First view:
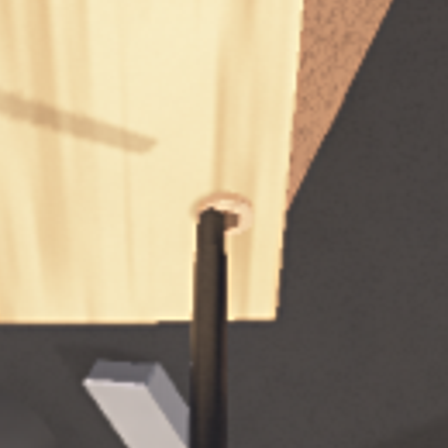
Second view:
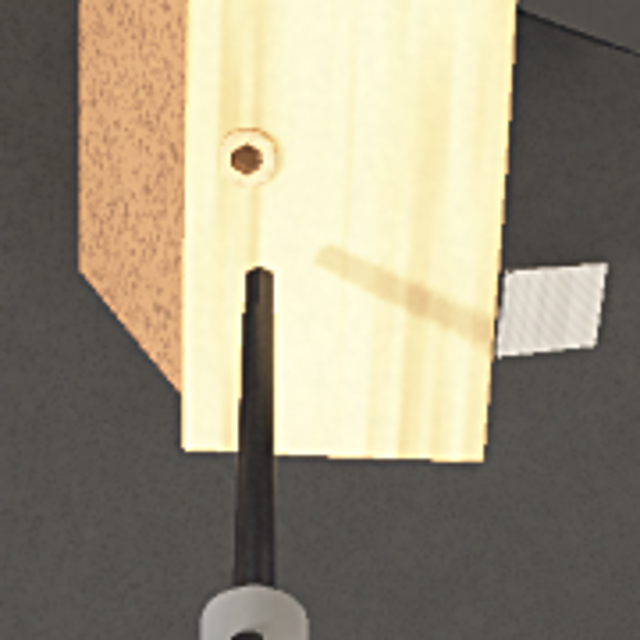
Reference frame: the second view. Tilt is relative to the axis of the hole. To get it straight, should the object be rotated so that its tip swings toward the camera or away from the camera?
Away from the camera
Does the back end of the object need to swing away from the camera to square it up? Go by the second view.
No
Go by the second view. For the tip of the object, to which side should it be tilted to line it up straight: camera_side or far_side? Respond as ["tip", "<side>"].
["tip", "far_side"]
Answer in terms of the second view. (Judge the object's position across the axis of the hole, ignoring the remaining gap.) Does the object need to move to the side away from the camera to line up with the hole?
No
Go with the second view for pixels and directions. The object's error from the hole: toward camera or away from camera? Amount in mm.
Away from camera, 14.1 mm.
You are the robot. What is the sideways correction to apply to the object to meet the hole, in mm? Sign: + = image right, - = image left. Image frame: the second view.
-5.9 mm
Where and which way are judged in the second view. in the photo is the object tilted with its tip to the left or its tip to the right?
left
